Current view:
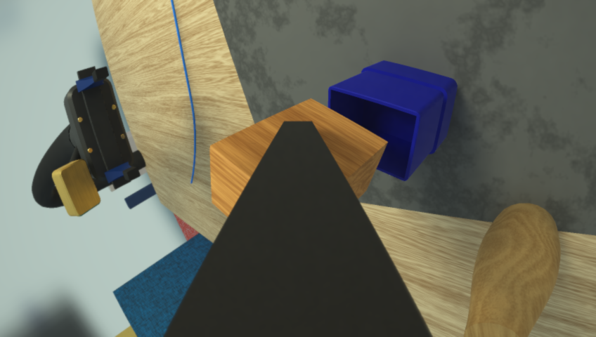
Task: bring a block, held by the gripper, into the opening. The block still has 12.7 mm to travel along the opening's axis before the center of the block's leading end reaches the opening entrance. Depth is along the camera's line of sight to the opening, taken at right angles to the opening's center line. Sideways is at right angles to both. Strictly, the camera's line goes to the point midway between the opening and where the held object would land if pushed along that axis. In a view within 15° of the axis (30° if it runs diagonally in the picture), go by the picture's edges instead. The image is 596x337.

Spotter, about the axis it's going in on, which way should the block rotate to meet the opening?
Counterclockwise
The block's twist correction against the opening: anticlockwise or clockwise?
The twist correction is anticlockwise.
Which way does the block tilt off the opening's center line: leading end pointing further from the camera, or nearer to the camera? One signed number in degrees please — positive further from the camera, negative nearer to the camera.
+4
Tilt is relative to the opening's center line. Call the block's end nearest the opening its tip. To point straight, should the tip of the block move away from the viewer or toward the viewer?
toward
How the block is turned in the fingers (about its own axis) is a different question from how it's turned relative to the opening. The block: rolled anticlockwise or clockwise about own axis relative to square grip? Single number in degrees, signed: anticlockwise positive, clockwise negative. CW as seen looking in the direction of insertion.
-13
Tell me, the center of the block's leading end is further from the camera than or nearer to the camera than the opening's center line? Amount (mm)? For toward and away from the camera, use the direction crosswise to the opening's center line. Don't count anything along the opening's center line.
Further, 7 mm
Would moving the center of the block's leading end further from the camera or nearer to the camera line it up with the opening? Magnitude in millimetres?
Nearer, 7 mm
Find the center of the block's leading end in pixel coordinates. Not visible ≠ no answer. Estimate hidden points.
x=340, y=144
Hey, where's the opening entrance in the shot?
x=367, y=133
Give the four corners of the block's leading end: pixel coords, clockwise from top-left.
x=312, y=100, x=386, y=141, x=366, y=187, x=302, y=146
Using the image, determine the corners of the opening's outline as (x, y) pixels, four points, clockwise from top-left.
x=330, y=89, x=416, y=116, x=404, y=178, x=329, y=146
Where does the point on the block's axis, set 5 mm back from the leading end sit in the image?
x=334, y=148
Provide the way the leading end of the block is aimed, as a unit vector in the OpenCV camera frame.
[0.63, -0.43, 0.65]
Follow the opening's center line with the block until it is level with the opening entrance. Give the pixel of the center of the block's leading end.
x=354, y=134
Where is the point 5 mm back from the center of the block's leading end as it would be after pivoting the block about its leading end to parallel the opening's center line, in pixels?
x=334, y=148
